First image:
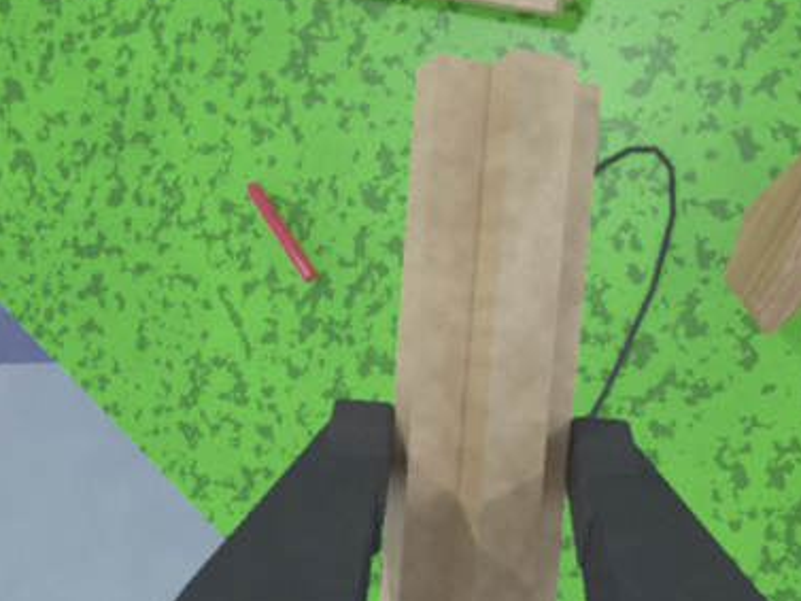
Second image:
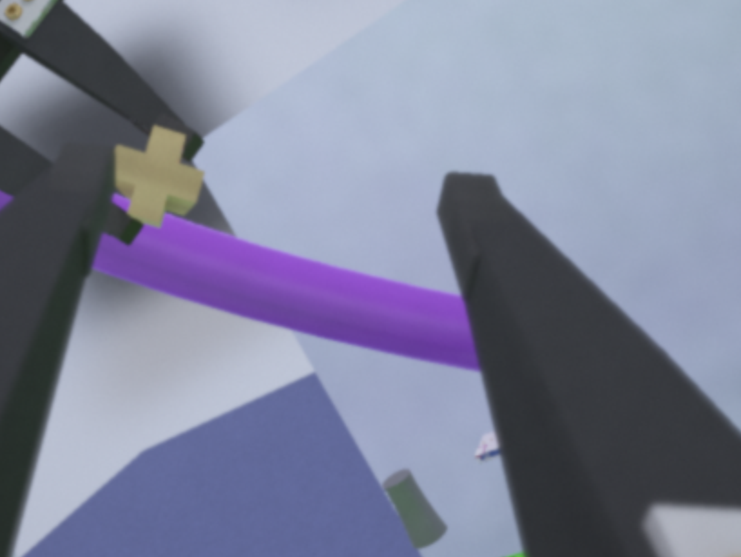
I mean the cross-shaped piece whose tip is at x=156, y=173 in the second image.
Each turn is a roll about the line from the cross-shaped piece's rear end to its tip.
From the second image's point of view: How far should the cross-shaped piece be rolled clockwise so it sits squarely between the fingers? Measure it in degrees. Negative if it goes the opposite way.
19
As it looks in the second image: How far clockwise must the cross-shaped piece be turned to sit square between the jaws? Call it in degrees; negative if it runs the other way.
19
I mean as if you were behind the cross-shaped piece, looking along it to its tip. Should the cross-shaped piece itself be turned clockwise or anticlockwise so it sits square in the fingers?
anticlockwise
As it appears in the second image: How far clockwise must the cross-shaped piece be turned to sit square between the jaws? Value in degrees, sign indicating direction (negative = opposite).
19
